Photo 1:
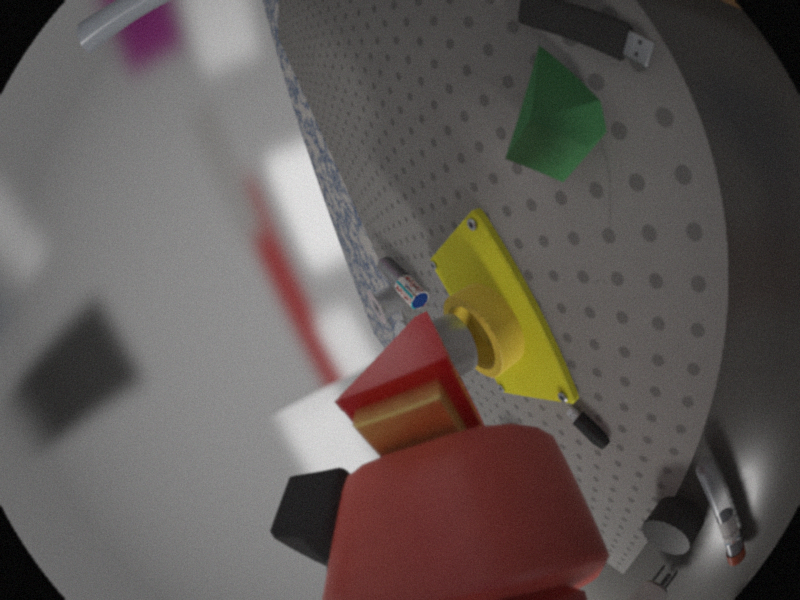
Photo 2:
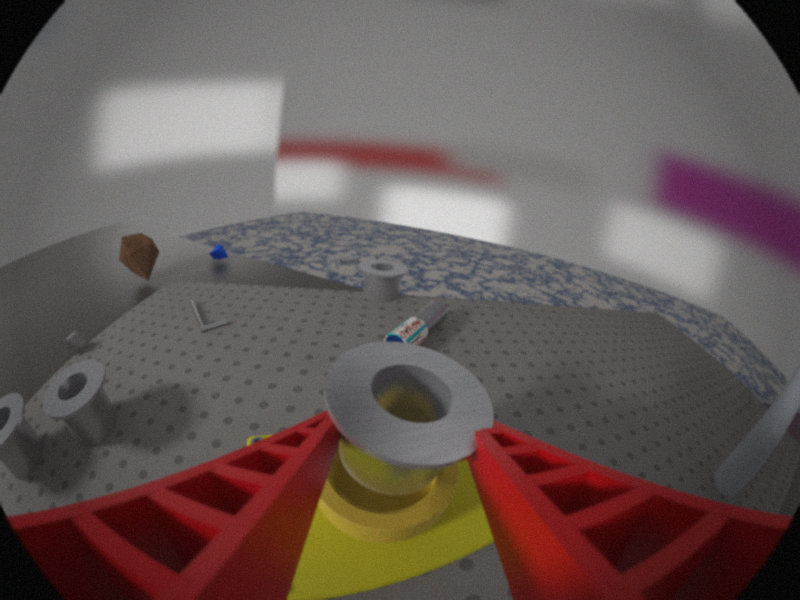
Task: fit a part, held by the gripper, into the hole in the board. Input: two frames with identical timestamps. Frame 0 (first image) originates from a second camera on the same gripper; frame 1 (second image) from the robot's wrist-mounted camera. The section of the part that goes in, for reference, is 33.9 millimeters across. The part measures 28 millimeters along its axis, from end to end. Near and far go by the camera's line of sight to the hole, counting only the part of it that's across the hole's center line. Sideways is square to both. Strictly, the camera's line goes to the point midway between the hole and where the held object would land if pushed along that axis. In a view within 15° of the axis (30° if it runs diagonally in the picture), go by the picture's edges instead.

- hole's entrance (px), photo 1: (470, 338)
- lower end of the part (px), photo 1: (459, 342)
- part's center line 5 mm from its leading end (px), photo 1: (451, 345)
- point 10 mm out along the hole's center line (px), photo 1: (456, 347)
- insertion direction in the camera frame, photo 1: [0.85, -0.45, 0.26]
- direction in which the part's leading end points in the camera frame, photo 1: [0.90, -0.33, 0.28]
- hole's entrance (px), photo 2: (384, 460)
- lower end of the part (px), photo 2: (391, 450)
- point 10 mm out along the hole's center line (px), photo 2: (386, 444)
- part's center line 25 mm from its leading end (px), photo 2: (410, 398)
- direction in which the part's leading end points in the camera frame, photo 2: [-0.22, 0.89, 0.40]
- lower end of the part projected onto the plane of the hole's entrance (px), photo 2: (389, 461)
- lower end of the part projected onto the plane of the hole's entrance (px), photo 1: (469, 335)
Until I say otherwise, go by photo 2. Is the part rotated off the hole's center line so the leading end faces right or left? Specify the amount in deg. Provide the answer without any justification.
left, 7.7 degrees
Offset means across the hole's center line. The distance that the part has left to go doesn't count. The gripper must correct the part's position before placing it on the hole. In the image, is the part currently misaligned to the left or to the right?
To the right
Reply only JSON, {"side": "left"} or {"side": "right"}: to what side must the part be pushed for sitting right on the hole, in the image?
{"side": "left"}
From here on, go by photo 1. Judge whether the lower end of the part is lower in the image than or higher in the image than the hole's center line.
higher
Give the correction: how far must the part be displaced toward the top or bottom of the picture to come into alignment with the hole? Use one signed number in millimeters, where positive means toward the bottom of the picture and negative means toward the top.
+1.5 mm
